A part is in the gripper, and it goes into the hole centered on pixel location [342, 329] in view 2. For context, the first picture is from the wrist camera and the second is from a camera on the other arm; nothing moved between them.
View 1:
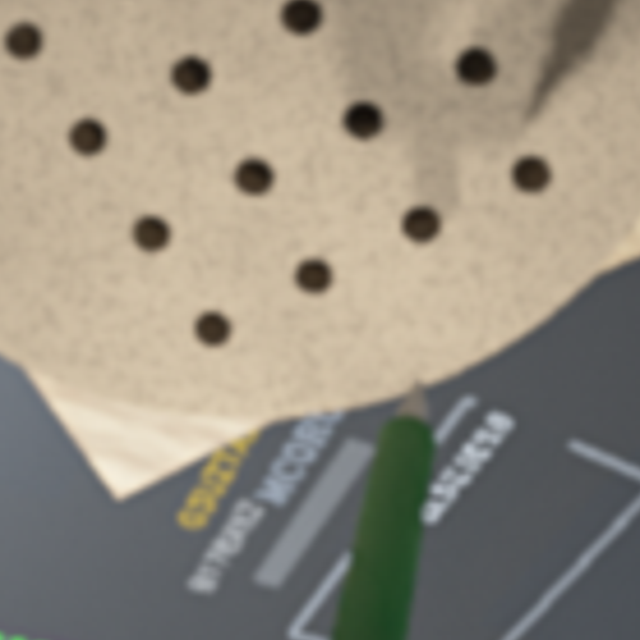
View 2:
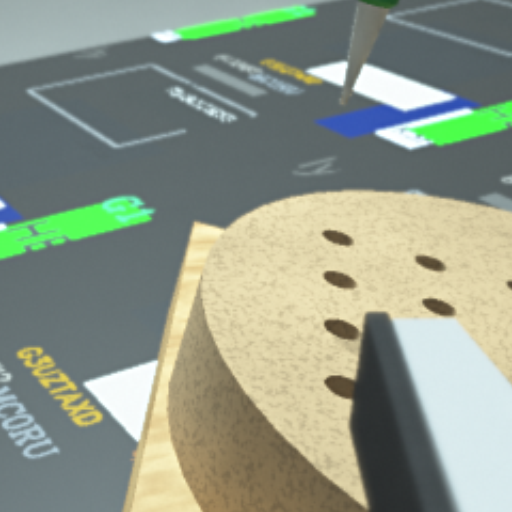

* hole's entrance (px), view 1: x=421, y=224
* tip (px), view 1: x=418, y=381
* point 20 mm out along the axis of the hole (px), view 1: x=424, y=252
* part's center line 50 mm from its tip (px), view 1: x=382, y=569
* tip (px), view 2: x=342, y=104
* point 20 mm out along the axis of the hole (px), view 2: x=377, y=237
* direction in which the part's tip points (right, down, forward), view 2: [-0.23, 0.88, 0.42]
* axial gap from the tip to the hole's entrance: 39.6 mm
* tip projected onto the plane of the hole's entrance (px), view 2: x=278, y=292
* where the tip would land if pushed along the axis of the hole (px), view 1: x=413, y=304
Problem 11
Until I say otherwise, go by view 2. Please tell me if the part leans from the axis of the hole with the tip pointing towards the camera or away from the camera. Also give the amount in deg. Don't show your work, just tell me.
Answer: towards, 7°
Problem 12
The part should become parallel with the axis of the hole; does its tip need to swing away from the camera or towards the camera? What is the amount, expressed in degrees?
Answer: away, 7°
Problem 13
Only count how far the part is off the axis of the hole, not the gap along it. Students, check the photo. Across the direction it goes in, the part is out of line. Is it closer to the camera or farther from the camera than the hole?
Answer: Farther
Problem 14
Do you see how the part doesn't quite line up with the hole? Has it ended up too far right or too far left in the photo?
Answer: It's ended up too far left.
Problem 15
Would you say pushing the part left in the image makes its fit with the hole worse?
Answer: Yes
